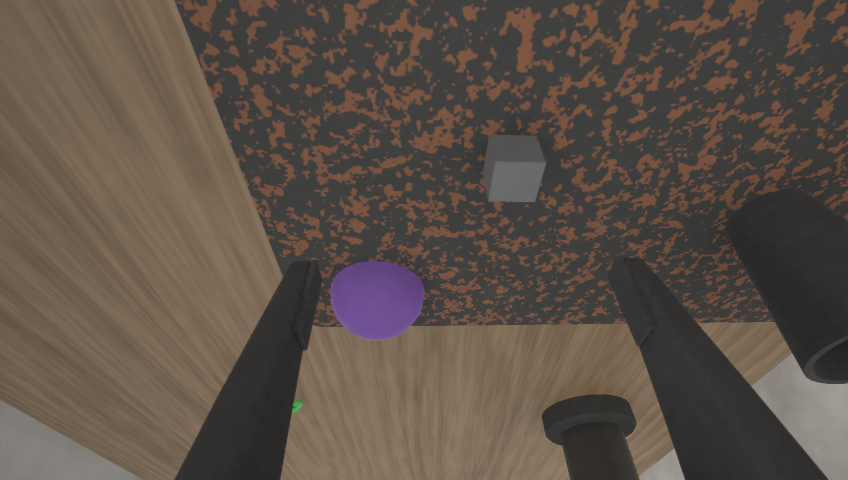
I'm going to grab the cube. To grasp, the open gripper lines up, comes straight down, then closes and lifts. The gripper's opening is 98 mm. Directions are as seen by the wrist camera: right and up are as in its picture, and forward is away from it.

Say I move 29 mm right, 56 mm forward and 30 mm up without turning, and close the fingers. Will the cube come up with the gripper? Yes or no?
Yes
